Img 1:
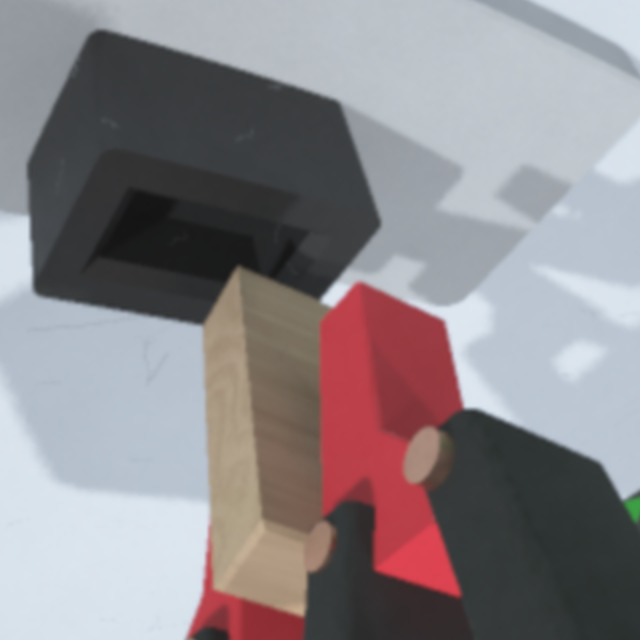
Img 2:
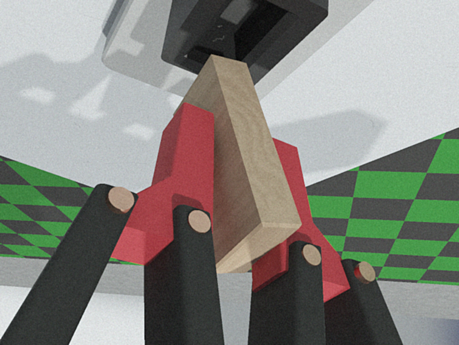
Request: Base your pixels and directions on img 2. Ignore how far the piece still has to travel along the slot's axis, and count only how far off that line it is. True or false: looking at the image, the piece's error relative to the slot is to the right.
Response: False

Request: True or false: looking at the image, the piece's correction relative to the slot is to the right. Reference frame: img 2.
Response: True

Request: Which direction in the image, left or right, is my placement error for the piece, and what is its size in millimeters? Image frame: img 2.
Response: Left, 6 mm

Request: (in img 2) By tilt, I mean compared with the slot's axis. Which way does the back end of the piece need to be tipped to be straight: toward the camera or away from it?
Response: The back end needs to be tipped away from the camera.

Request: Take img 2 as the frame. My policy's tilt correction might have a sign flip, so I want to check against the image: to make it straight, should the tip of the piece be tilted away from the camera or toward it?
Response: The tip should be tilted toward the camera.

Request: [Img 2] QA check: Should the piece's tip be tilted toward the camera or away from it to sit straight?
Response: The tip should be tilted 8.1° toward the camera.

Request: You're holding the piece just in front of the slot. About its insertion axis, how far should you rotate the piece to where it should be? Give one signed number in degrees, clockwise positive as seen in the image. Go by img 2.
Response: -1.8°

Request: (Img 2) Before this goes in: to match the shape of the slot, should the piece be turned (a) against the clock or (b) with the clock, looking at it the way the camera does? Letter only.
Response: a

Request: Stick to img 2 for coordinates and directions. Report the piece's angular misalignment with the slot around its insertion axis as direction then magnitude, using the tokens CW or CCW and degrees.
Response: CW 1.8

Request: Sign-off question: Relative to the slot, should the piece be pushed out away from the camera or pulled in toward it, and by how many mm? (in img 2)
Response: In toward the camera, 11 mm

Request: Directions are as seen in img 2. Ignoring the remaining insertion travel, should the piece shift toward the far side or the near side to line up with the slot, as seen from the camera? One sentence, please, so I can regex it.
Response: It should shift toward the near side.

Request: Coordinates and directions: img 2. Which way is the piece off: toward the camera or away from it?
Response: Away from the camera, 11 mm.

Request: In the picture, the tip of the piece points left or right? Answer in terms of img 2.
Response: left

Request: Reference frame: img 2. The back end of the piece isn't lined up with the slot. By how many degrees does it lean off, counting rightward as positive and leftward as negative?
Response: +18.4°

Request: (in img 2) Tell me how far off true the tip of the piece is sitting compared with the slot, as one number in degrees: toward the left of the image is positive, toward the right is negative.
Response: 18.4°
